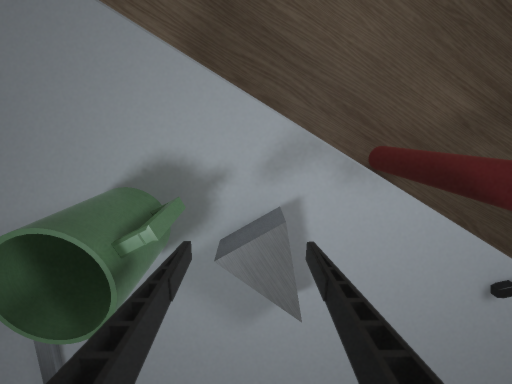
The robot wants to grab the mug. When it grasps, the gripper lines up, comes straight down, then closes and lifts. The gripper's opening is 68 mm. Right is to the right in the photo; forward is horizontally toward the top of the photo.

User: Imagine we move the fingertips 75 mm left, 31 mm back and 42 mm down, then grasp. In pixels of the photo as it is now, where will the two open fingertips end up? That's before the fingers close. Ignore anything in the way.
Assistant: (110, 261) and (197, 261)

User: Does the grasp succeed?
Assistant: Yes.

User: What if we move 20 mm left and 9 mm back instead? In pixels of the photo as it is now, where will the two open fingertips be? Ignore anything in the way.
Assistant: (158, 264) and (271, 264)

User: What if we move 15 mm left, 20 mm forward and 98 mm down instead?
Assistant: (198, 182) and (269, 183)

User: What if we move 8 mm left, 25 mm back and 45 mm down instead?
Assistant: (197, 251) and (281, 252)

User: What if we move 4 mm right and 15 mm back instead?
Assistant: (200, 272) and (311, 272)

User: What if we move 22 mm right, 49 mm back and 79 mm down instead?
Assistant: (237, 256) and (307, 256)

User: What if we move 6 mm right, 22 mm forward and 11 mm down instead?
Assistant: (204, 209) and (314, 210)

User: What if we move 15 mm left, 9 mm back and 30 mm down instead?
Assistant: (181, 241) and (276, 241)
